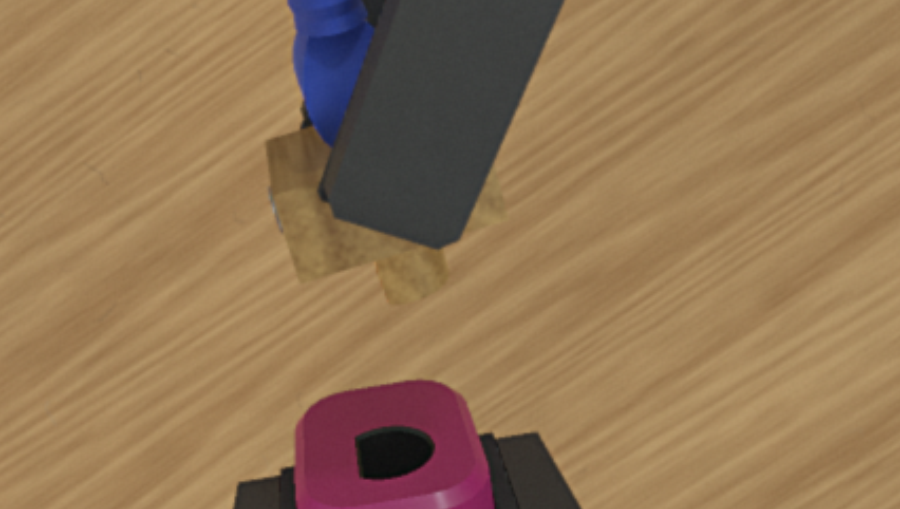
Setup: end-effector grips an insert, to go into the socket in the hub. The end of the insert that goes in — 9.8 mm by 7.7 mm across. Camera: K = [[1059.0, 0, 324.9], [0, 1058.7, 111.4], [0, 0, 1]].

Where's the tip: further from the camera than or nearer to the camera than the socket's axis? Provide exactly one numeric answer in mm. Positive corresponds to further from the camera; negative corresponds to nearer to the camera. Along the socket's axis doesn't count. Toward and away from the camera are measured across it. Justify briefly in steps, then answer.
Tip at (407, 285), socket at (386, 451)
Gap along the axis ≈ 20.5 mm
Pushed straight in, it lands at (433, 448)
Its miss has a component of 4.1 px nearer to the camera
Scale that way ≈ 4.66 px/mm
Offset = 4.1 / 4.66 = 0.9 mm
Final answer: -0.9
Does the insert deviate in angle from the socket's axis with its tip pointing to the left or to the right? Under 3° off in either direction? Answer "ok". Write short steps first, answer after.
Tip at (407, 285)
30 mm back along its center line: (333, 30)
If it were straight, that would be at (365, 22)
The difference has a component of 33.2 px to the left
At about 9.48 px/mm, that's 33.2 / 9.48 = 3.5 mm
Its back end leans asin(3.5 / 30) = 7° that way, so its tip points to the right
Final answer: Right
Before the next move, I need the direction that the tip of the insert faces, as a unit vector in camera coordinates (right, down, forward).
[0.28, 0.94, 0.22]
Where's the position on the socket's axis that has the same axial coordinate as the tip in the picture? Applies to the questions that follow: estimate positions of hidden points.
(359, 290)
